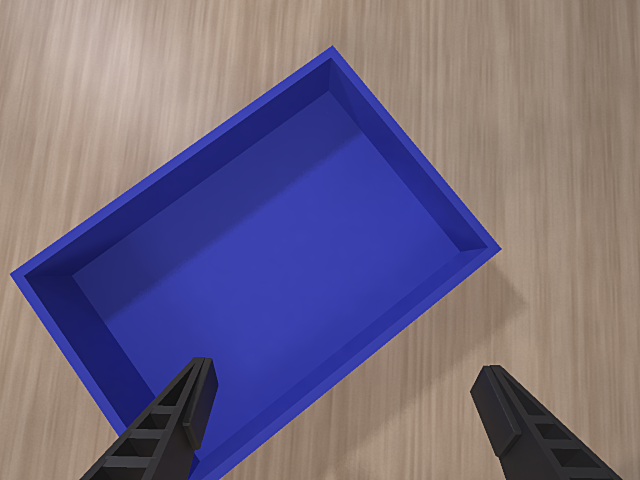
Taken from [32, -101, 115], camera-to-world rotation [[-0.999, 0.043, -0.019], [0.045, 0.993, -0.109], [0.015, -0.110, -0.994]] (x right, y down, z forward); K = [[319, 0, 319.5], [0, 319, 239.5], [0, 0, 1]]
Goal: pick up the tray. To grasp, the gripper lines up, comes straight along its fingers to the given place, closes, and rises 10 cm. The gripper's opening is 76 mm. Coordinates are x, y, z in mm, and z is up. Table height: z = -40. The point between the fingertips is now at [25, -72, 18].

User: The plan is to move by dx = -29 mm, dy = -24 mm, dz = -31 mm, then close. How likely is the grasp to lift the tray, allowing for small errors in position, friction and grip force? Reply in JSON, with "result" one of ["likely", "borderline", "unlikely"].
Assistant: {"result": "unlikely"}

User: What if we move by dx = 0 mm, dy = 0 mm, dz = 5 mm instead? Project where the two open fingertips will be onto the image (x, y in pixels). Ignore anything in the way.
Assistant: [210, 376] and [483, 383]
